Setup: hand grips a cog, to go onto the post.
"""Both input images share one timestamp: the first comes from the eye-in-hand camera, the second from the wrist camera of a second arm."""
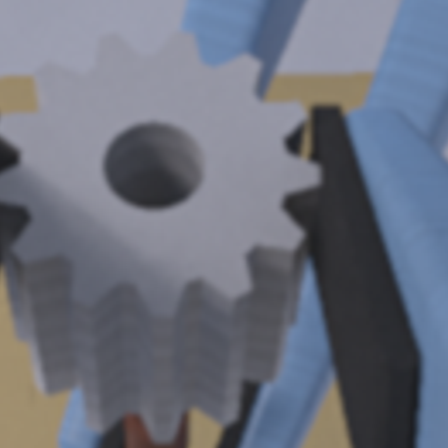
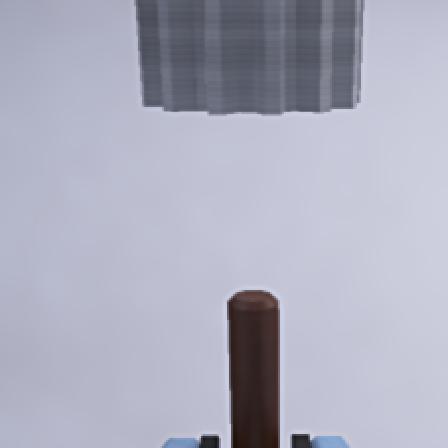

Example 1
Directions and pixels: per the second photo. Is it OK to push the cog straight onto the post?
Yes. It's lined up and straight, so guide it straight on.
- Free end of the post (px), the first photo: [157, 408]
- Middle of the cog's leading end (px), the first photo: [155, 309]
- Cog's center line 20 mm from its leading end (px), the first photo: [154, 169]
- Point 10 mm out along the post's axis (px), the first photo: [156, 360]
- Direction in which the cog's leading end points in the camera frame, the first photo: [-0.04, 0.49, 0.87]
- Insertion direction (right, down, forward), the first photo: [-0.04, 0.49, 0.87]
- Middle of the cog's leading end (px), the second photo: [251, 102]
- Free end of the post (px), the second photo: [253, 295]
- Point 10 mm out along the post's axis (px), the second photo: [251, 196]
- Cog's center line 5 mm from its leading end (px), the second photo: [250, 43]
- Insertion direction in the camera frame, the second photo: [0.00, 0.89, 0.45]
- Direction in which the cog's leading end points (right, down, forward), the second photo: [-0.01, 0.89, 0.46]
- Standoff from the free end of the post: 18.7 mm
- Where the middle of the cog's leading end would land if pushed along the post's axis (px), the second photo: [254, 295]
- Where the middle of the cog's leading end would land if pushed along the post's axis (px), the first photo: [156, 406]
